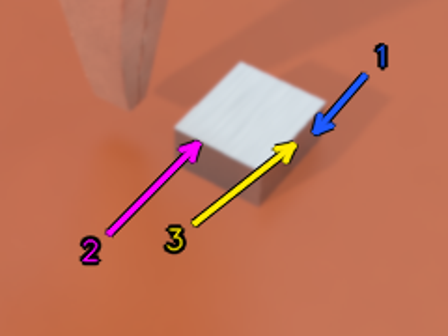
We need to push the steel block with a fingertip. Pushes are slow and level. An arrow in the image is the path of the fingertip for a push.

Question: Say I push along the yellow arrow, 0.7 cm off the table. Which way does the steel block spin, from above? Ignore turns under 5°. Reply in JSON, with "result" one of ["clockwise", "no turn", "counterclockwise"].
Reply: {"result": "counterclockwise"}

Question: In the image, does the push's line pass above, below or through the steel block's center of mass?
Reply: Below it

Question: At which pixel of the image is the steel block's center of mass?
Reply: [249, 133]

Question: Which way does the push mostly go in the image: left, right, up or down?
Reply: right

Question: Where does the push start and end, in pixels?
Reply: From [194, 223] to [292, 145]
